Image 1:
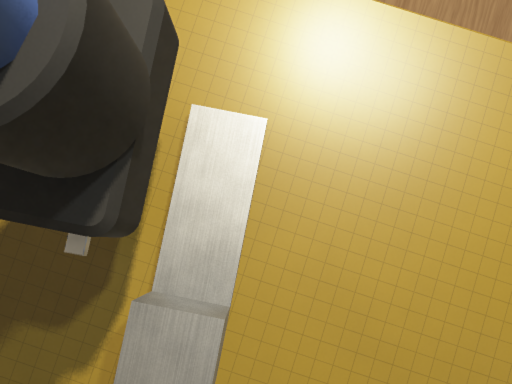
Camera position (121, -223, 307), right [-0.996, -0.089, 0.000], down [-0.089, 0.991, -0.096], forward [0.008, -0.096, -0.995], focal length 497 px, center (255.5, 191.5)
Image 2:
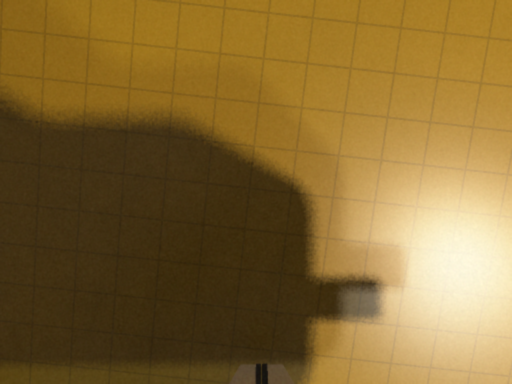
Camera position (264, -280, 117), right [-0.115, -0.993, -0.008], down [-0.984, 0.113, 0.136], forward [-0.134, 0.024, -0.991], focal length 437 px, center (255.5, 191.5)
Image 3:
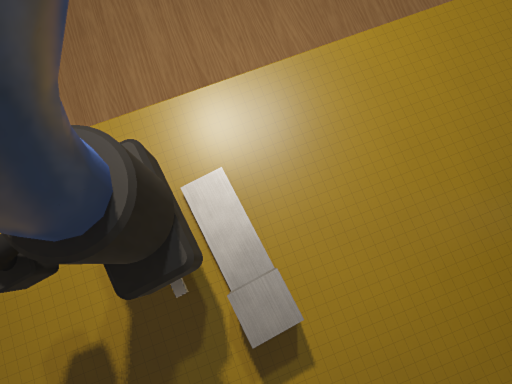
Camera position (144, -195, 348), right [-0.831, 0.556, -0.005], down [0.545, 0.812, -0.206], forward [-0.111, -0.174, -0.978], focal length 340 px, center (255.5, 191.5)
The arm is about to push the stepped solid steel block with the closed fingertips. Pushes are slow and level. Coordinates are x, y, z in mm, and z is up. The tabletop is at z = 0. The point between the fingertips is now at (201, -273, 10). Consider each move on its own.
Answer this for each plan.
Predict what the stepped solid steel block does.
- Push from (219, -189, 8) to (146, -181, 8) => It slides, and turns counterclockwise by about 20° (seen from above).
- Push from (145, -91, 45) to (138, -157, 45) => It slides, and turns counterclockwise by about 5° (seen from above).
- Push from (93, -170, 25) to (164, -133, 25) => It slides, and turns clockwise by about 25° (seen from above).
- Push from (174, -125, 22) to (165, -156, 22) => It slides along with almost no turn.
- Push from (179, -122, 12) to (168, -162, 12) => It slides along with almost no turn.
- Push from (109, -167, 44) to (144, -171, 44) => It slides, and turns clockwise by about 10° (seen from above).
